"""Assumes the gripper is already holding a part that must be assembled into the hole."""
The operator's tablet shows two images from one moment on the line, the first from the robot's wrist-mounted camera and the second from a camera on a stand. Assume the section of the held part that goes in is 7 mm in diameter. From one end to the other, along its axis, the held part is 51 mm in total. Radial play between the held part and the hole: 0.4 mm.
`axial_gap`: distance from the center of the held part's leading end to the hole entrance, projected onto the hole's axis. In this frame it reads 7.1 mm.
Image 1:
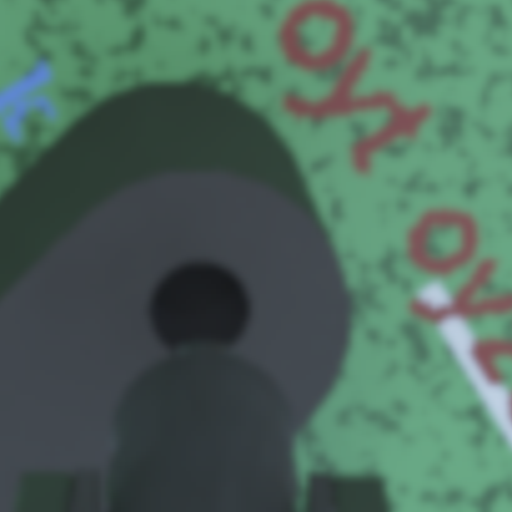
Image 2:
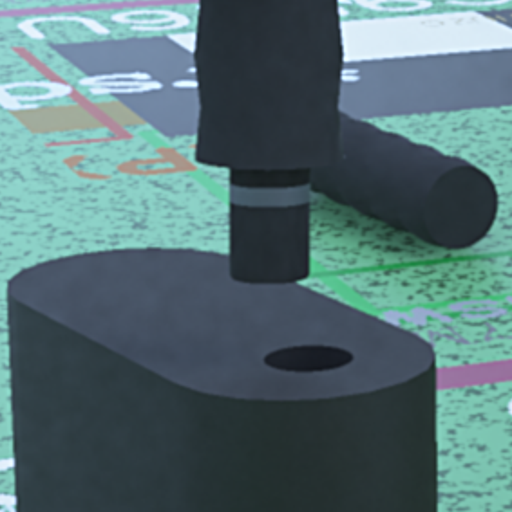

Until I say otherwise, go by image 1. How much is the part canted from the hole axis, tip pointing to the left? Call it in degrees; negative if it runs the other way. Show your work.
Tip at [204, 384]
20 mm back along its center line: [203, 493]
If it were straight, that would be at [228, 492]
The difference has a component of 25.1 px to the left
At about 15.28 px/mm, that's 25.1 / 15.28 = 1.6 mm
Its tail end leans asin(1.6 / 20) = 5° that way, so its tip points to the right
Final answer: -5
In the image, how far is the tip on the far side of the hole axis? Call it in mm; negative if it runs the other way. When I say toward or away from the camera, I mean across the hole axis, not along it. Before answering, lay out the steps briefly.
Image 1: tip at [204, 384], hole at [200, 310]
Image 2: tip at [269, 276], hole at [308, 358]
Let g be the gap along the axis, d the offset away from image 1's camera, and s the offset to the right in image 1
s ≈ -0.9 mm
In image 1 it looks 5.4 mm out along the axis: 0.33 g + 0.94 d + 0.01 s = 5.4
In image 2 it looks 7.1 mm out along the axis: 0.95 g + 0.01 d - 0.3 s = 7.1
Solving: g = 7.2 mm, d = 3.2 mm
Final answer: 3.2
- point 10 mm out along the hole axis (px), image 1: [210, 354]
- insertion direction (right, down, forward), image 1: [-0.10, -0.27, 0.96]
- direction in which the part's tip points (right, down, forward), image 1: [-0.02, -0.27, 0.96]
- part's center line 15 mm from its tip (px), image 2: [269, 105]
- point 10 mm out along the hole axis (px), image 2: [306, 246]
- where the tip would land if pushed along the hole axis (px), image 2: [271, 356]
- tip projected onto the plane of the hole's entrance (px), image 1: [197, 352]
